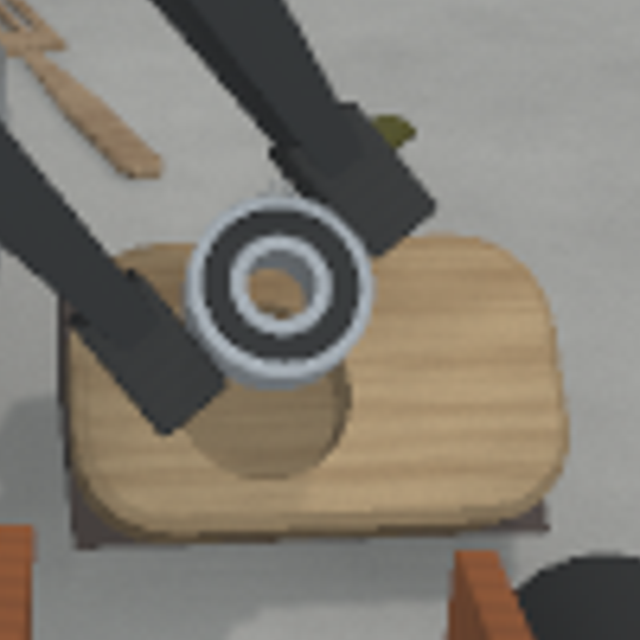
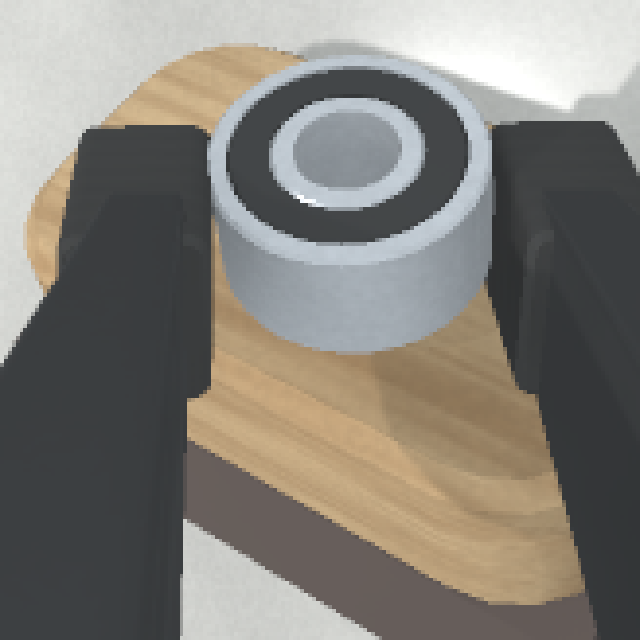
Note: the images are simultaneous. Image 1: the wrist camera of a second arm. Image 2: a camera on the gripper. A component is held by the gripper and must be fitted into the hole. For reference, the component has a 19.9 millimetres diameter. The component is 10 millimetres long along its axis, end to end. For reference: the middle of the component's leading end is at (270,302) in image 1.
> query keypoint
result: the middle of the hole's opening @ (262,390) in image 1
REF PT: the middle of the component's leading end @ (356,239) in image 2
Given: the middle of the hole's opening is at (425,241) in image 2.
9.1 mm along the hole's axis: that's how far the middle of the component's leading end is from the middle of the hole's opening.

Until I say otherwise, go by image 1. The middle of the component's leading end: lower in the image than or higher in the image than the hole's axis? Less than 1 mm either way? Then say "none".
Higher
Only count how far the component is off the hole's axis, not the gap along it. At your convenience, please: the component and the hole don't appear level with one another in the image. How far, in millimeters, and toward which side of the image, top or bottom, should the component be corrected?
Toward the bottom, 8 mm
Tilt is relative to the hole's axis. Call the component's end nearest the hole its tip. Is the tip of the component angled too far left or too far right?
Too far right
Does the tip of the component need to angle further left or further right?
Further left
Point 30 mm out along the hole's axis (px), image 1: (307,335)
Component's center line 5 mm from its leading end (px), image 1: (275,292)
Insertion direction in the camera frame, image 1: [-0.02, 0.35, 0.94]
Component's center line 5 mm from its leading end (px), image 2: (351,193)
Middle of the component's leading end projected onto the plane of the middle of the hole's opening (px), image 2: (369,314)
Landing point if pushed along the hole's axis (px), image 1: (258,319)
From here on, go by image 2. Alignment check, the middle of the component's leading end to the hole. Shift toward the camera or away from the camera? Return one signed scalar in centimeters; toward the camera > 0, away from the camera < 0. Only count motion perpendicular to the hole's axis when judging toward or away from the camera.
-0.6
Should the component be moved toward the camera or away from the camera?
away from the camera
